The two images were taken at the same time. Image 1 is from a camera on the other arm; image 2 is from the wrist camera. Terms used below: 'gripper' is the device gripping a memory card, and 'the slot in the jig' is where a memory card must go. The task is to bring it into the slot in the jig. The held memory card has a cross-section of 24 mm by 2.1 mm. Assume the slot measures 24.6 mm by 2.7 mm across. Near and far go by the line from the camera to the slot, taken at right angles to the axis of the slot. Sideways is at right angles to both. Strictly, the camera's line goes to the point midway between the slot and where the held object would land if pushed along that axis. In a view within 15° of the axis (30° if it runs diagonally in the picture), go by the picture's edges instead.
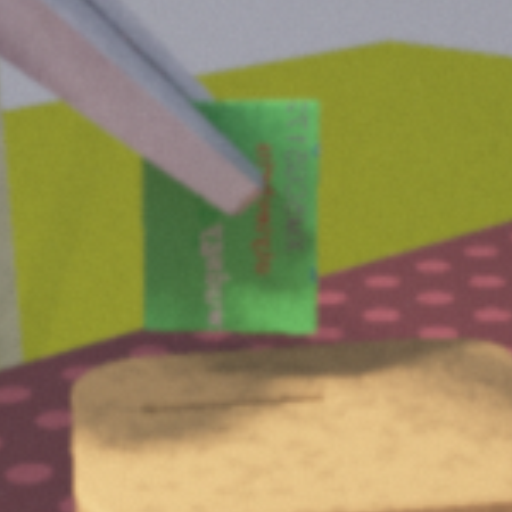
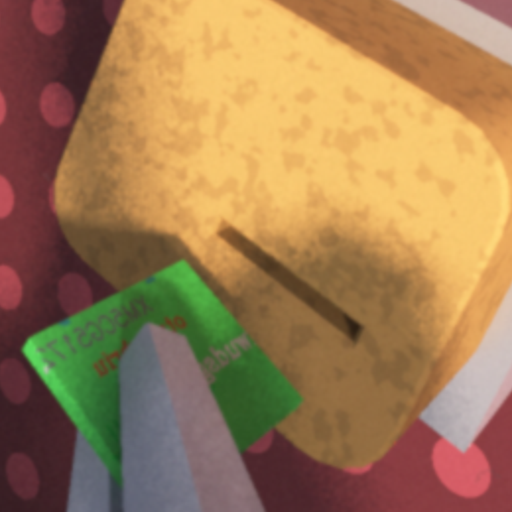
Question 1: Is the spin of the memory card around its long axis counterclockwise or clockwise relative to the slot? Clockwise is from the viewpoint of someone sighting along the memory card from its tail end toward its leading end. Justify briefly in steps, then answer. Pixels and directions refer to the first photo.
Across its leading end, its midline runs from [145, 328] to [316, 331]
Matched to the slot, that would run from [144, 332] to [314, 327]
So it's rolled about 11° clockwise
So: Clockwise
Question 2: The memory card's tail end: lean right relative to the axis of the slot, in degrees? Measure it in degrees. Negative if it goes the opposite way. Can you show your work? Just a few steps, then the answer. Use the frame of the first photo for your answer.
Leading end at [229, 330]
30 mm back along its center line: [229, 116]
If it were straight, that would be at [222, 119]
The difference has a component of 7.8 px right
At about 7.44 px/mm, that's 7.8 / 7.44 = 1.0 mm
Its tail end leans asin(1.0 / 30) = 2° that way, so its leading end points left
So: 2
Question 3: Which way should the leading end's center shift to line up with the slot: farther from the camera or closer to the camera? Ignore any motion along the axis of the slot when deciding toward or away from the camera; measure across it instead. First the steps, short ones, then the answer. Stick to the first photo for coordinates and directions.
The first photo: leading end at [229, 330], slot at [236, 401]
The second photo: leading end at [238, 330], slot at [282, 278]
Let g be the gap along the axis, d the offset away from the first photo's camera, and s the offset to the right in the first photo
s ≈ -0.5 mm
In the first photo it looks 10.0 mm out along the axis: 0.93 g + 0.38 d = 10.0
In the second photo it looks 9.0 mm out along the axis: 0.55 g + 0.78 d + 0.3 s = 9.0
Solving: g = 8.4 mm, d = 5.8 mm
So: Closer
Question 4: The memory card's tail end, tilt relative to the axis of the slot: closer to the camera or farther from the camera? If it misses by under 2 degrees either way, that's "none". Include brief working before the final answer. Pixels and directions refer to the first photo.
If it were straight, the memory card would be seen about 70° from end-on
It's seen about 74° from end-on
Its tail end leans 74 - 70 = 4° farther from the camera, so its leading end points closer to the camera
So: Farther
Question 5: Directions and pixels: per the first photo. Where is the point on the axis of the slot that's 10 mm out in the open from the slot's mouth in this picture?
[234, 332]
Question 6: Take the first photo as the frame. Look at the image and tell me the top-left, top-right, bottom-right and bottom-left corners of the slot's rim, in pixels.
[147, 403], [323, 391], [326, 398], [148, 411]
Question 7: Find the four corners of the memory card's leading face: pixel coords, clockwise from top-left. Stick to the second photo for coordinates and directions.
[184, 259], [304, 398], [296, 408], [177, 269]
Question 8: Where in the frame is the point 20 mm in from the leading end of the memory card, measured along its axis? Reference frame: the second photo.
[149, 387]
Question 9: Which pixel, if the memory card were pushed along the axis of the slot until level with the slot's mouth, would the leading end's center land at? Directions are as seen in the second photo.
[267, 311]
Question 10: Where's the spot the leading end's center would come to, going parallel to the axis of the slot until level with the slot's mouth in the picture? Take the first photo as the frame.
[232, 385]
